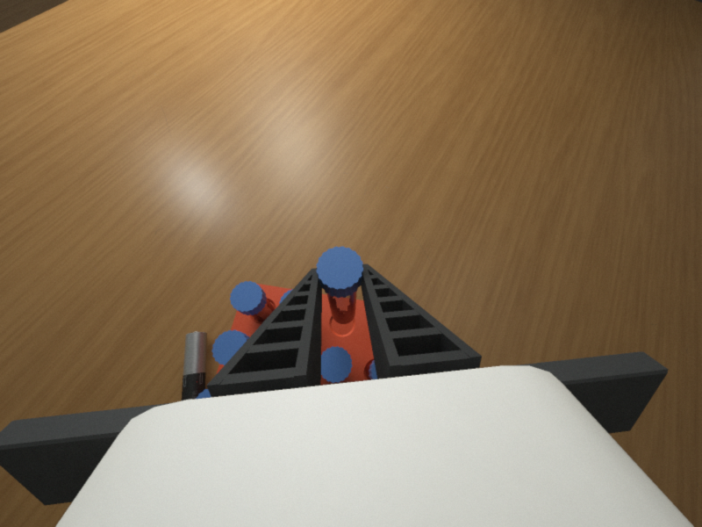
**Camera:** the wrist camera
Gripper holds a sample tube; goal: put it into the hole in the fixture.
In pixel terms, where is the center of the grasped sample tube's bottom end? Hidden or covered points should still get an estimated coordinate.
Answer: [343, 312]
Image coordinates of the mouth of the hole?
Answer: [342, 323]
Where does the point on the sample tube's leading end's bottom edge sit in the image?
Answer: [343, 323]
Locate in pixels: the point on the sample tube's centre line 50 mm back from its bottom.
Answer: [341, 284]
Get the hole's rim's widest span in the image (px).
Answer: 22 px
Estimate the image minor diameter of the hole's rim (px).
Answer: 22 px
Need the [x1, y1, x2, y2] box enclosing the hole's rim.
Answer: [331, 312, 353, 334]
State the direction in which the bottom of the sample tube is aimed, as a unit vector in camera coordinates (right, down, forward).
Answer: [-0.02, 0.44, 0.90]
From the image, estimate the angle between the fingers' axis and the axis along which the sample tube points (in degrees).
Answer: 52°
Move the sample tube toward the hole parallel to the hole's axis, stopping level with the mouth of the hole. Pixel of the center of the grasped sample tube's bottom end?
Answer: [342, 320]
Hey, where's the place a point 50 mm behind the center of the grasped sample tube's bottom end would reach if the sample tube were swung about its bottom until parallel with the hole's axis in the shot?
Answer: [346, 289]
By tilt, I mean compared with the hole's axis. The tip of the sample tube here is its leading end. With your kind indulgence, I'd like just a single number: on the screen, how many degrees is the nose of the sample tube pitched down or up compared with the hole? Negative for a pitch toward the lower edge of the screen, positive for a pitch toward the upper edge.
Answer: -3°
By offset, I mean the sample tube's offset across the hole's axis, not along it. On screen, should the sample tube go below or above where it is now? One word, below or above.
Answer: below
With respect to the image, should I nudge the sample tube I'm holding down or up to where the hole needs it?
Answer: down
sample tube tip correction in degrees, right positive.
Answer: -3
